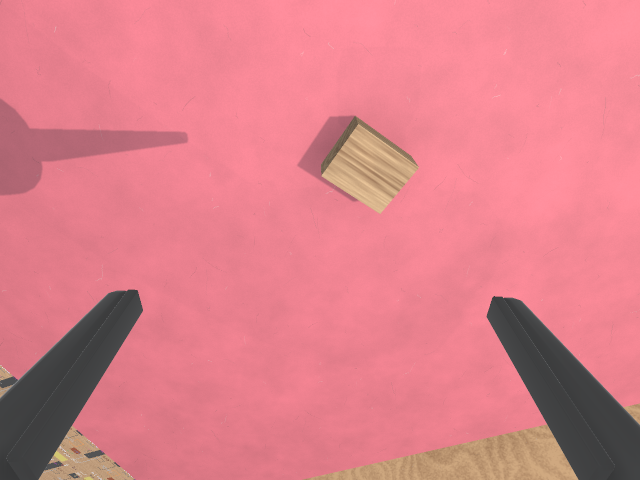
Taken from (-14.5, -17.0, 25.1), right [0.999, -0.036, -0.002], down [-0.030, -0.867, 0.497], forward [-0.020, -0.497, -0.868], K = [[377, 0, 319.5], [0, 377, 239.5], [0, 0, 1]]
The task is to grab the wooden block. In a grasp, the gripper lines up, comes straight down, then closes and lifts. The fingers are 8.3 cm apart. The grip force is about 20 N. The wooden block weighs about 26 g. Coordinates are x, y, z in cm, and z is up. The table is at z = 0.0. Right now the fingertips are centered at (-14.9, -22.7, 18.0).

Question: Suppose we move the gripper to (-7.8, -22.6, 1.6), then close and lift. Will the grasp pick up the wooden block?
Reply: No.

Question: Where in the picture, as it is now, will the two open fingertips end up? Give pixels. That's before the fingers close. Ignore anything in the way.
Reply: (366, 123) and (501, 126)

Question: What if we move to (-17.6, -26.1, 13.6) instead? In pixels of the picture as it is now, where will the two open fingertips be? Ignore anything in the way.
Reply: (142, 298) and (358, 301)

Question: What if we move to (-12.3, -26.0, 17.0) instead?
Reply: (267, 360) and (540, 365)

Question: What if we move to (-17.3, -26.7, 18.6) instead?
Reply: (82, 428) and (381, 432)
